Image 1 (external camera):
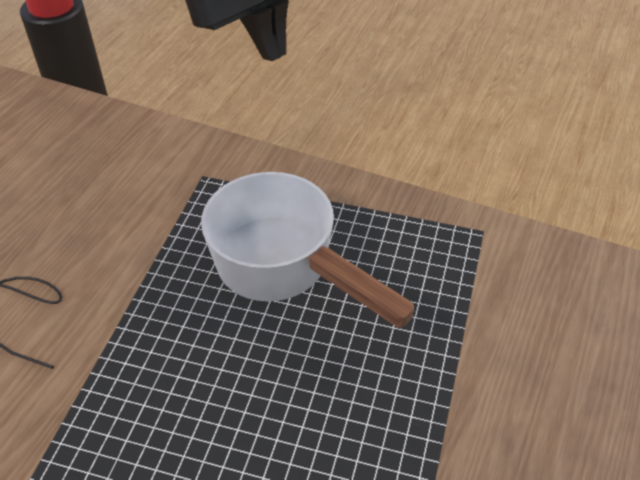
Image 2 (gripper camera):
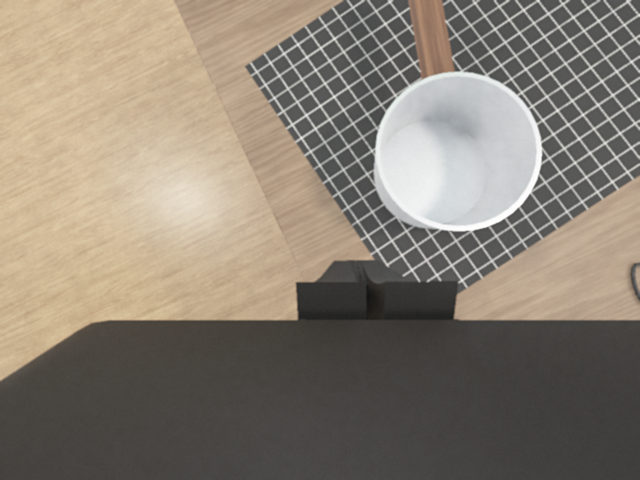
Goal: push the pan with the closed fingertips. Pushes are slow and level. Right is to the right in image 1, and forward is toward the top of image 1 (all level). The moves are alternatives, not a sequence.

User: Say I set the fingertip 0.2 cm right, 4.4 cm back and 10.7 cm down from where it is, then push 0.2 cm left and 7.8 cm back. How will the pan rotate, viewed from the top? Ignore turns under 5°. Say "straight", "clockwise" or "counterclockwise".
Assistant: straight

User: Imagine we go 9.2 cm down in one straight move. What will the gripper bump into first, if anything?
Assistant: Nothing

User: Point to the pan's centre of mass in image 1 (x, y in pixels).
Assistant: [274, 245]
